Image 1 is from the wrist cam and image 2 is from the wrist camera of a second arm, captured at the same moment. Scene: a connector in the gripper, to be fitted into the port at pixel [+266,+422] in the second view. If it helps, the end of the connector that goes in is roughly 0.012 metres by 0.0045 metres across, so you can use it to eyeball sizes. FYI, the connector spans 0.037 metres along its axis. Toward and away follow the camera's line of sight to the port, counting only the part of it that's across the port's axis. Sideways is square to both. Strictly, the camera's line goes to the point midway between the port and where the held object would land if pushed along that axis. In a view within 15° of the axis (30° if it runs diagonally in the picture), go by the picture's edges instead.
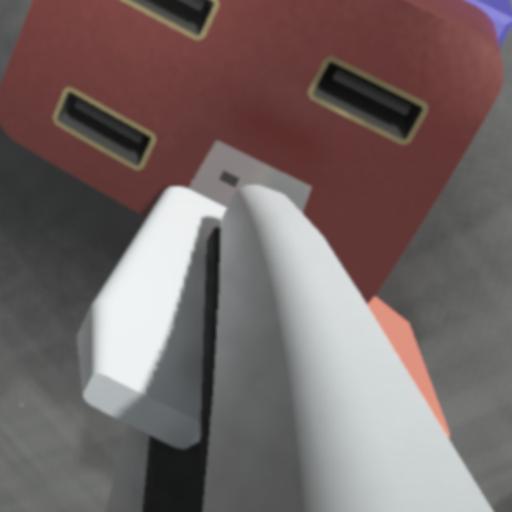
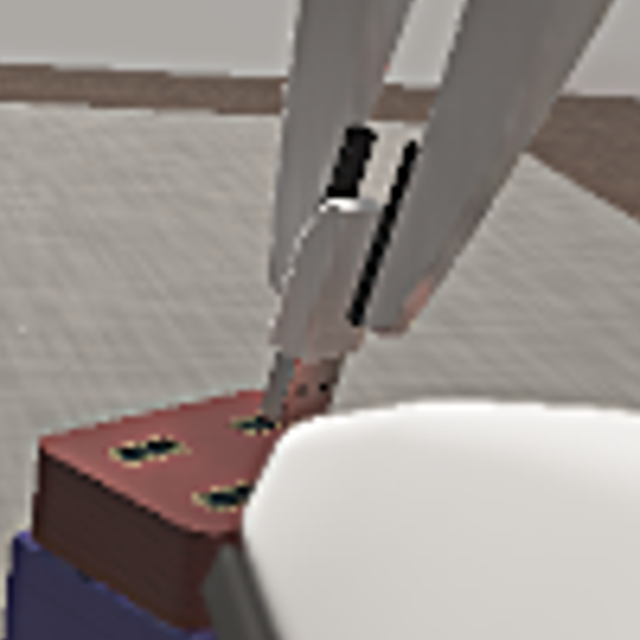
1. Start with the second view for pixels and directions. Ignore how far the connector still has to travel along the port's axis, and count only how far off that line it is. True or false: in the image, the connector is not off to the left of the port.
True
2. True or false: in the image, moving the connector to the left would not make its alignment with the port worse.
True
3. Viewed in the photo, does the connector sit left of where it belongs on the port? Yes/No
No
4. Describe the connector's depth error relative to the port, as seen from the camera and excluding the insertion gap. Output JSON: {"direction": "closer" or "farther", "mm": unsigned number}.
{"direction": "closer", "mm": 13.1}
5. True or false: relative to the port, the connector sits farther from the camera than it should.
False
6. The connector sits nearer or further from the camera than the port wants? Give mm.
Nearer, 13.1 mm.
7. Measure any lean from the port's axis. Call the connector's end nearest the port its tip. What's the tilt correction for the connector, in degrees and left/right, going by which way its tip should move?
8° right
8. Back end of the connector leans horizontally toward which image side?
Right
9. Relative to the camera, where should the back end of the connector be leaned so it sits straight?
Away from the camera
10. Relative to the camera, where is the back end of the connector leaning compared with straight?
Toward the camera
